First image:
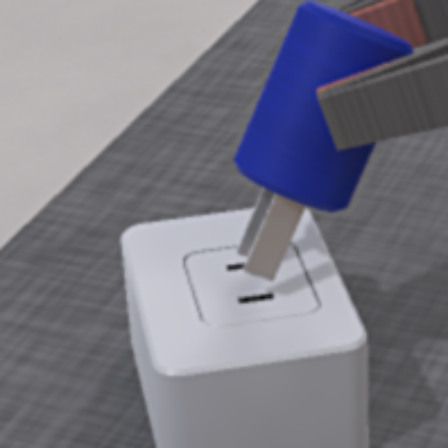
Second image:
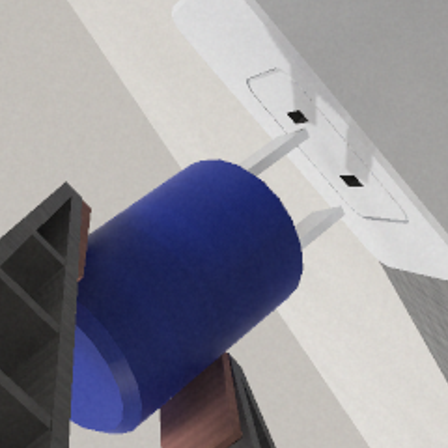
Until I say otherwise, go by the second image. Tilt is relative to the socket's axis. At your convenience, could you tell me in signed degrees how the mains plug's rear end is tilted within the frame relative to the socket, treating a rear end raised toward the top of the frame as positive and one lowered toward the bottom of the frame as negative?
+5.3°
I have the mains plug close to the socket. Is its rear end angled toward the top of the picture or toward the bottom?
Top
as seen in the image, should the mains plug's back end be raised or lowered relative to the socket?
it should be lowered.
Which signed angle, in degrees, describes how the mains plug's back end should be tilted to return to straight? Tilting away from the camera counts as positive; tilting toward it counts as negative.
+30.6°
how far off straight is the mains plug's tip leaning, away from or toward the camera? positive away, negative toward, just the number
+30.6°
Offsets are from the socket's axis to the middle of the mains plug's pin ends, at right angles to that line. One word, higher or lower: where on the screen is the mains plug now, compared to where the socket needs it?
lower
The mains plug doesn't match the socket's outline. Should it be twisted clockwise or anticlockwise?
anticlockwise
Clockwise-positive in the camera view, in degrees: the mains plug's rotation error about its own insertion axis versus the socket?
7.3°
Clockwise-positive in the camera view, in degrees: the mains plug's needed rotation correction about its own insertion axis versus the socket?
-7.3°
